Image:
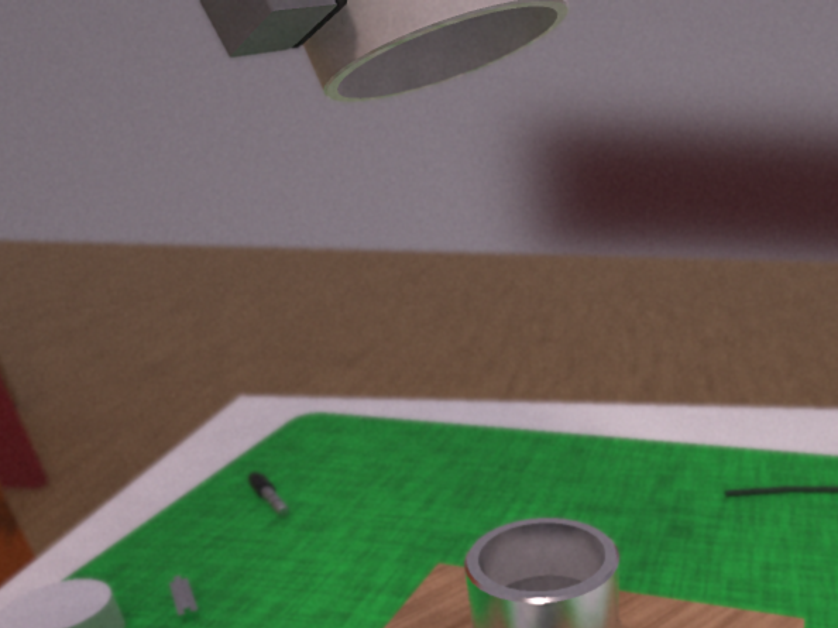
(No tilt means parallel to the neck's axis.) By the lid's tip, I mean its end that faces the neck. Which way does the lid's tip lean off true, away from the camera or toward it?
Toward

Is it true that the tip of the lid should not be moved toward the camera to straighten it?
Yes

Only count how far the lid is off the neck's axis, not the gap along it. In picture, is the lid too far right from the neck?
No

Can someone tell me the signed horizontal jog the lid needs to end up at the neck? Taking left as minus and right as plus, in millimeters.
+9.9 mm

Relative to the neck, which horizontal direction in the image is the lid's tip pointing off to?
Right
